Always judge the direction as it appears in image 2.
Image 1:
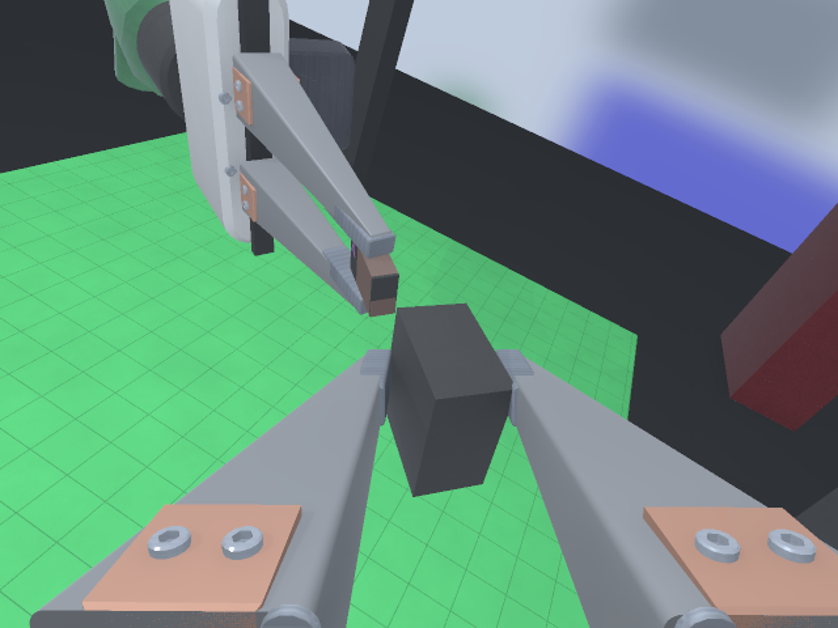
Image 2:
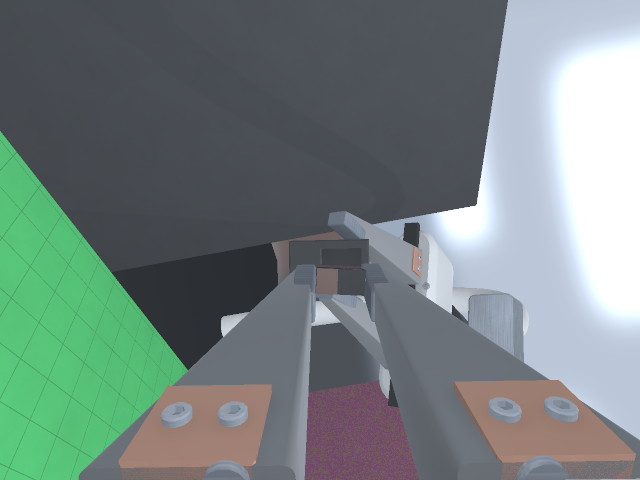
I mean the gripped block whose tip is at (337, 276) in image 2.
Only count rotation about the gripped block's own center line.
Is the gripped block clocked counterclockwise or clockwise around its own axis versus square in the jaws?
clockwise
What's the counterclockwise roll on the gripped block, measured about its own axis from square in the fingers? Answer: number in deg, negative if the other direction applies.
-4
